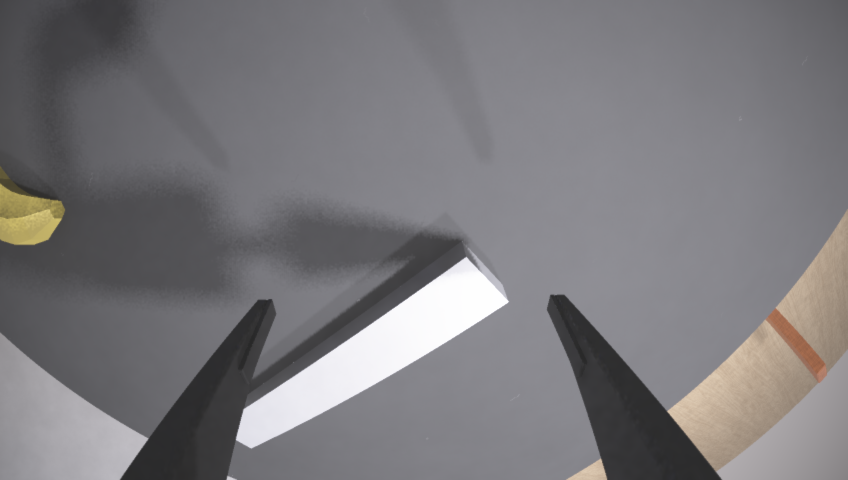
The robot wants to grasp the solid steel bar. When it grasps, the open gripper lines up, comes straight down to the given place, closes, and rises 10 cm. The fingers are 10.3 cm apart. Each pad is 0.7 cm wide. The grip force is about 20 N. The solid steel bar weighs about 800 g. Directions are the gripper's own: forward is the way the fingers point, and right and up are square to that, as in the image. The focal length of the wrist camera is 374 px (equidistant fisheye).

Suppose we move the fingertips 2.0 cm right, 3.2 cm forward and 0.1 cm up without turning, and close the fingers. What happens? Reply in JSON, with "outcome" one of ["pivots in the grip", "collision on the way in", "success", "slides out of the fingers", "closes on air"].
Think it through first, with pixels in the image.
Open fingertips: [338, 259] and [567, 254]
Their height above the table: 0.9 cm
Way in: clear.
The fingers overlap it by 0.5 cm from their tips.
They meet a corner or a slope.
That's too steep for friction to hold.
Answer: {"outcome": "slides out of the fingers"}
